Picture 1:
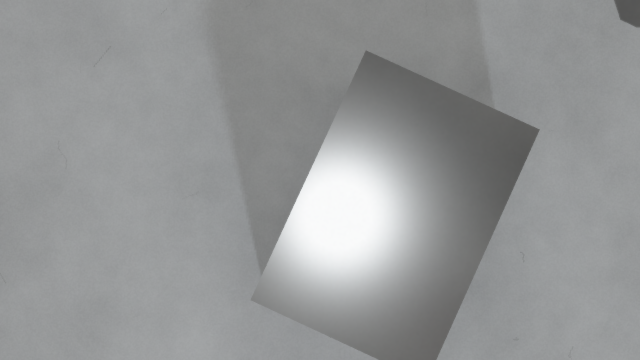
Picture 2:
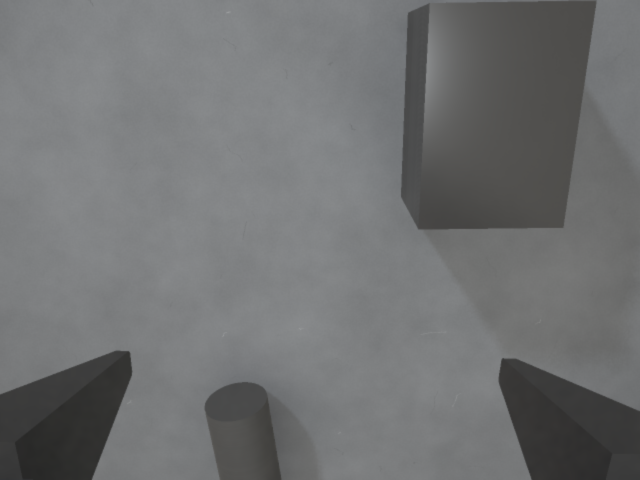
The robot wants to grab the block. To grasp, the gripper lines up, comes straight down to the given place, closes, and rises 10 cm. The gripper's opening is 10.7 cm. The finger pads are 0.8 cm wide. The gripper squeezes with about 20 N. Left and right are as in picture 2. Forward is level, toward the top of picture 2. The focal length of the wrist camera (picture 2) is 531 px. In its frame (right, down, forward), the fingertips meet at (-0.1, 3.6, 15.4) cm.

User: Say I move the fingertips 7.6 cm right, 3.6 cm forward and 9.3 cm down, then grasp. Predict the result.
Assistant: It's held firmly, and lifts cleanly.
